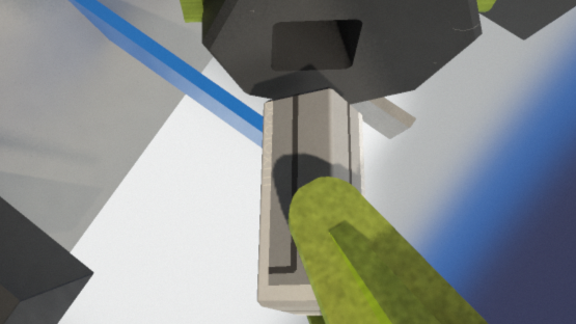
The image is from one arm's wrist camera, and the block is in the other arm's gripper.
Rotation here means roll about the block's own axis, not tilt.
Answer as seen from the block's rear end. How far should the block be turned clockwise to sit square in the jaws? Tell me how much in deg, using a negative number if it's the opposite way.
32

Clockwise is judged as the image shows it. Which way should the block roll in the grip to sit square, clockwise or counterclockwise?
clockwise

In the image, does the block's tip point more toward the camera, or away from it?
away

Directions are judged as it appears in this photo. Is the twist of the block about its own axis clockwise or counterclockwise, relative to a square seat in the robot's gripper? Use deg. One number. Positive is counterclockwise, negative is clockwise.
32

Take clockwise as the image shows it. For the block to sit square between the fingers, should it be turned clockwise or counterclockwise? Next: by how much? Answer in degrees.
32° clockwise
